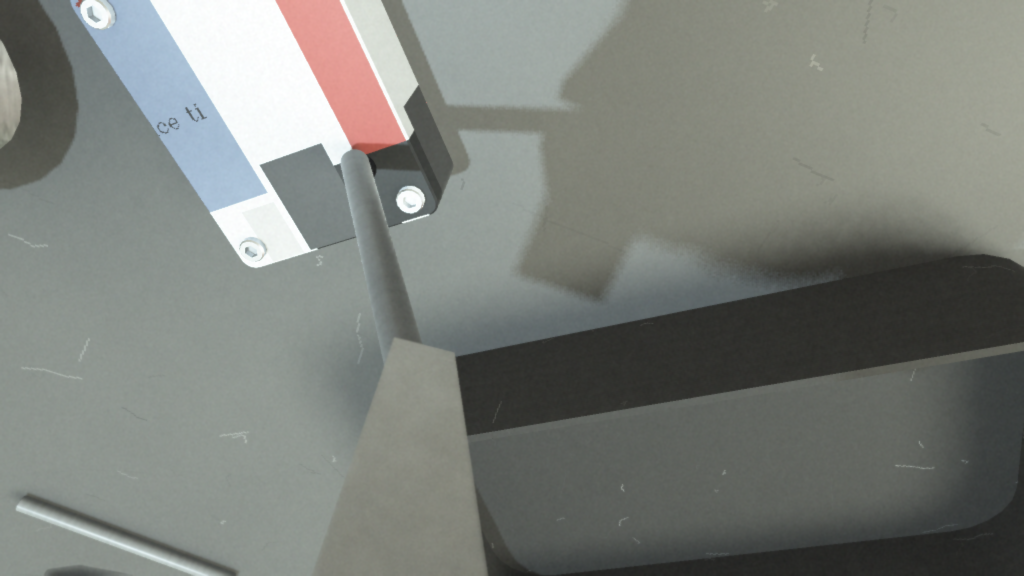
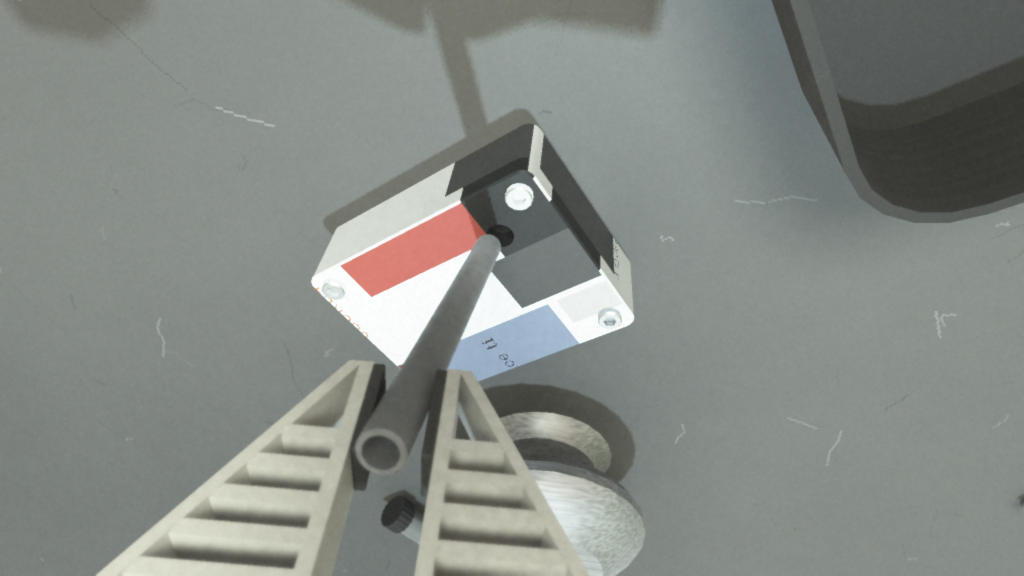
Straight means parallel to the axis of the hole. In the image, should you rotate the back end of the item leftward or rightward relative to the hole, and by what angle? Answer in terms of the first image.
Leftward, 22°
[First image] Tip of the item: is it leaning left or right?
Left.
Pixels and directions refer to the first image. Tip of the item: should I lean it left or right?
Right.
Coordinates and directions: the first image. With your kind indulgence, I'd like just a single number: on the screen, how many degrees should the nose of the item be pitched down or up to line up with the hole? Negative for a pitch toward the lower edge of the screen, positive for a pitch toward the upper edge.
-4°
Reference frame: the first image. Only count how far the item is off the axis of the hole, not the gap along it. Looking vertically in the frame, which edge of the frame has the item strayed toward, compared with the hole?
The top edge
